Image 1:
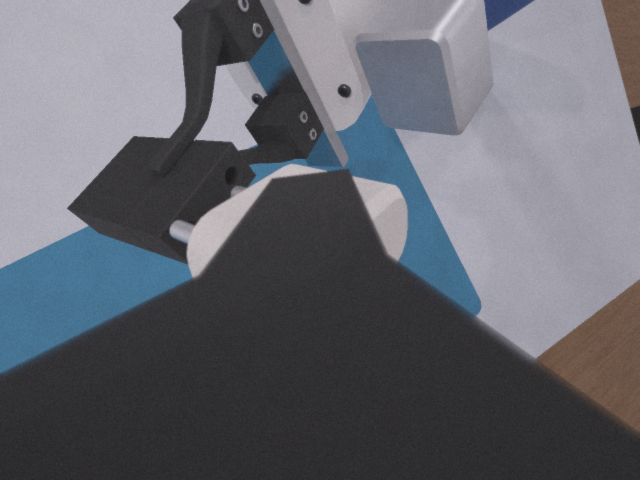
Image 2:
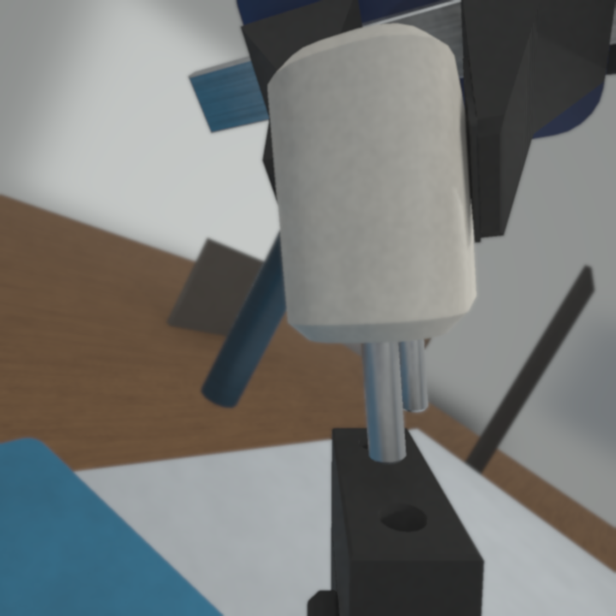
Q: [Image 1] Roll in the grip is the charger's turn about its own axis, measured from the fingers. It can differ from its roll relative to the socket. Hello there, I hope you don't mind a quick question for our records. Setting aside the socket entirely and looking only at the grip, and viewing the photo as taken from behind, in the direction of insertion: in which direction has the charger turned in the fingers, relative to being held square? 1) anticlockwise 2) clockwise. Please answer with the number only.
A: 2

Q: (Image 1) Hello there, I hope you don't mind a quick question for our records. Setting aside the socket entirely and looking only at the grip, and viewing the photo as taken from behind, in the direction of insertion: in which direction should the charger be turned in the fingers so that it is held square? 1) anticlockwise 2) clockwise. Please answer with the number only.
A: 1

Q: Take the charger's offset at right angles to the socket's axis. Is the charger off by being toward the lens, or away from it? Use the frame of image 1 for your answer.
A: Toward the lens, 4.5 mm.

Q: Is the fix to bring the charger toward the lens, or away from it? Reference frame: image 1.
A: Away from the lens, 4.5 mm.

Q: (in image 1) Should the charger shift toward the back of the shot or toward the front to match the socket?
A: Toward the back

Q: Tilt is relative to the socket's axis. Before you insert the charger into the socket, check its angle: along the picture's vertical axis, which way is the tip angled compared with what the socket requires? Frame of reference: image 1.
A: Up

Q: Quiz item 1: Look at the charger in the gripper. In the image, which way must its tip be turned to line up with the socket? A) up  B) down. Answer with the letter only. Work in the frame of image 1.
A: B

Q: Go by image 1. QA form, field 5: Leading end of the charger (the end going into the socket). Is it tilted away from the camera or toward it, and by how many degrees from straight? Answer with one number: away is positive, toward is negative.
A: -3°

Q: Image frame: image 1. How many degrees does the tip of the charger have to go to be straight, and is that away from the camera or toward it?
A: 3°, away from the camera

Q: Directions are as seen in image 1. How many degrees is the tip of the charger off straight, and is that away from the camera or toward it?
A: 3°, toward the camera

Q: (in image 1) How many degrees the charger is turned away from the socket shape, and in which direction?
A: 23° clockwise

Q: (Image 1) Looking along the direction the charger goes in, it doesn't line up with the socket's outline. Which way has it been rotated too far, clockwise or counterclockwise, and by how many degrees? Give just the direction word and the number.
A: clockwise 23

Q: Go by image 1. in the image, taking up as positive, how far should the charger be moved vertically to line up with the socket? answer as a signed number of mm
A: +2.0 mm

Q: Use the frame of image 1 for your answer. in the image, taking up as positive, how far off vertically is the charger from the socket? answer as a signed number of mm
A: -2.0 mm

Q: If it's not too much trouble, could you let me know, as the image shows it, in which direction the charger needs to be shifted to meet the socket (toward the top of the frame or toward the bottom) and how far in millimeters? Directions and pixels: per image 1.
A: Toward the top of the frame, 2.0 mm
